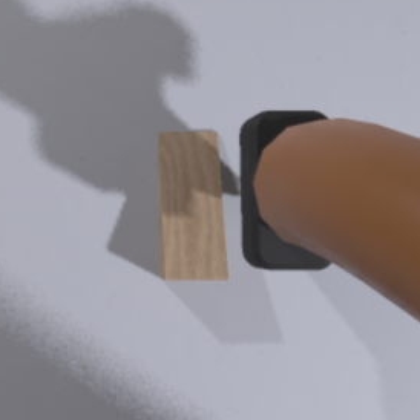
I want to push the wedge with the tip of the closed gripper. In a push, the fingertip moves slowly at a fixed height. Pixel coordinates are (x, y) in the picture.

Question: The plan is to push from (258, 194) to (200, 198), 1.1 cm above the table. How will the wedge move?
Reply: It slides, and turns counterclockwise by about 15° (seen from above).
